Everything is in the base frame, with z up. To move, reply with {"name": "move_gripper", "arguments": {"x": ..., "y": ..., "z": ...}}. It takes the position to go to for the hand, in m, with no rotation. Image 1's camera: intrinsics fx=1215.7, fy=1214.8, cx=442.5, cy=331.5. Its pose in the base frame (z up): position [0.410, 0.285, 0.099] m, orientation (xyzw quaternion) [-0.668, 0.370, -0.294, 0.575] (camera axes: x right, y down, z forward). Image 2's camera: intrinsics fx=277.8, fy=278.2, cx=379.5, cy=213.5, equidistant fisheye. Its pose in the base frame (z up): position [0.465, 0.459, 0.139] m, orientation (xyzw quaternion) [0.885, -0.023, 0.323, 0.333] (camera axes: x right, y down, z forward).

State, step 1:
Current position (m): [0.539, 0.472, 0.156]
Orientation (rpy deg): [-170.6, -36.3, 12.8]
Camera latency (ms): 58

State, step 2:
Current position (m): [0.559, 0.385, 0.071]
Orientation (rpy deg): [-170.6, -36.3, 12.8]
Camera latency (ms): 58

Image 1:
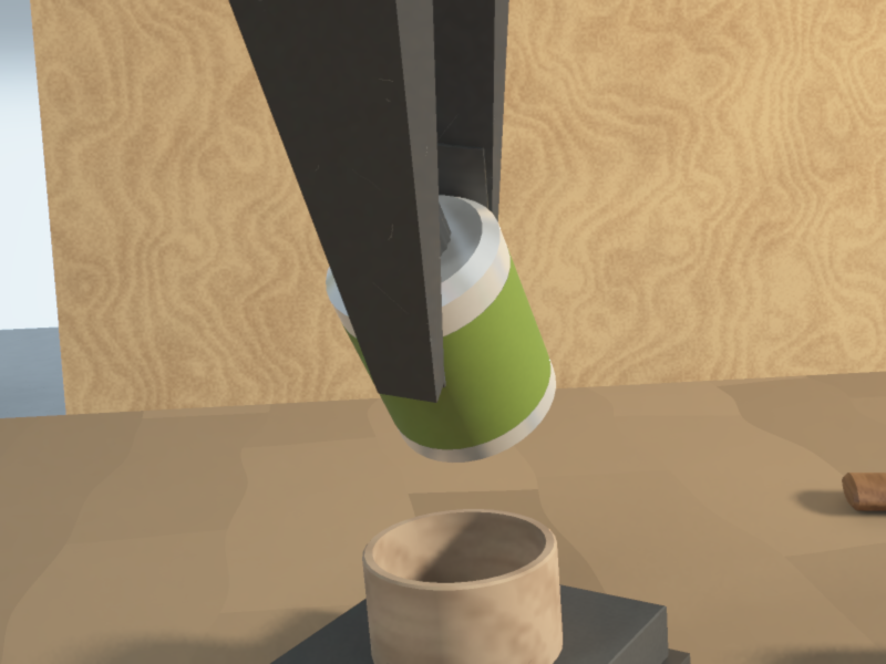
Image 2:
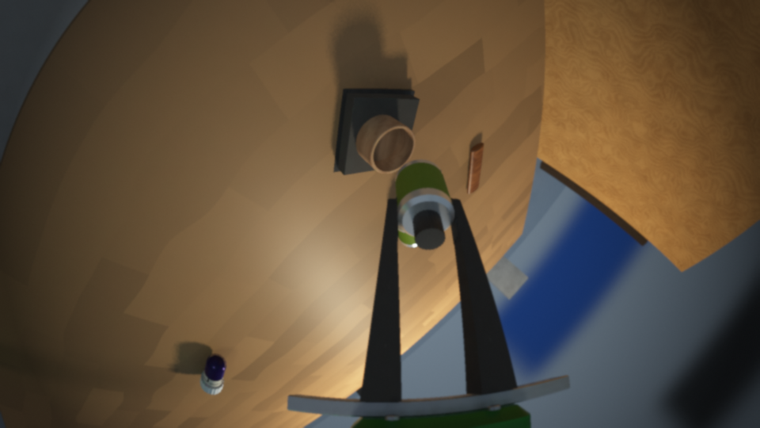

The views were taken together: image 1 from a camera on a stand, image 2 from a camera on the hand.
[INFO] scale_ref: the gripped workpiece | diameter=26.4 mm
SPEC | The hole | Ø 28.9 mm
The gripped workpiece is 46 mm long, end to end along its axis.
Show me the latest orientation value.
[-170.6, -36.3, 12.8]
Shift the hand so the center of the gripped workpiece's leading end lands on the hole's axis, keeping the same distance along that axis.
{"name": "move_gripper", "arguments": {"x": 0.558, "y": 0.390, "z": 0.071}}
